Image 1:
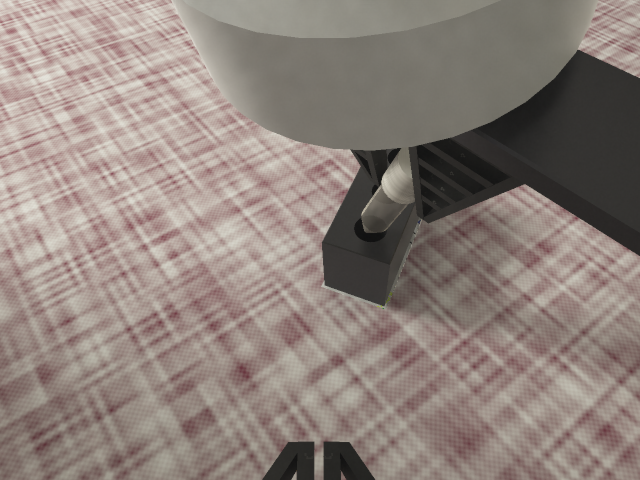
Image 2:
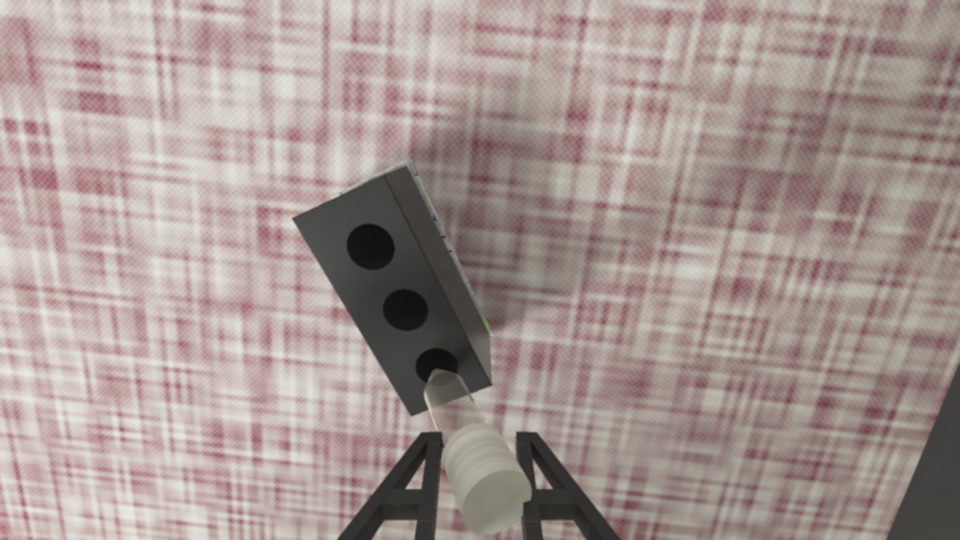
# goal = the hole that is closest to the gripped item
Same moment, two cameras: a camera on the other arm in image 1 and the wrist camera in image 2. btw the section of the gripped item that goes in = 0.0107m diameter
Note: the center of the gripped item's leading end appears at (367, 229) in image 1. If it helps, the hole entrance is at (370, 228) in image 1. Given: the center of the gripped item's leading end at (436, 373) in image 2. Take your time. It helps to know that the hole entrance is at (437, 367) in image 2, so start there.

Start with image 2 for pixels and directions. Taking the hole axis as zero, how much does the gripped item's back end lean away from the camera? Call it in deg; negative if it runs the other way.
-8

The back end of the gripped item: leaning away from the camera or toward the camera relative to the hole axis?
Toward

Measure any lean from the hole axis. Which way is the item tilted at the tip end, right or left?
Left

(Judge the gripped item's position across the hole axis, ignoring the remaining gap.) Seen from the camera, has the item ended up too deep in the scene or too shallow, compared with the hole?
Too deep

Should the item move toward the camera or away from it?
toward
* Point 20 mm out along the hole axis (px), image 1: (373, 193)
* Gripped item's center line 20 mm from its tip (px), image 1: (386, 205)
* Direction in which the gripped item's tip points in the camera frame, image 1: [-0.23, 0.39, 0.89]
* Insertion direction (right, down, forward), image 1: [0.04, 0.57, 0.82]
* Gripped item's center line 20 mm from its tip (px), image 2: (455, 413)
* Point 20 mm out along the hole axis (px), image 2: (428, 414)
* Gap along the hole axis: 0.6 mm
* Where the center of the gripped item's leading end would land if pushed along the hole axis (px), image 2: (436, 372)
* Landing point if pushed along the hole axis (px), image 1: (367, 230)
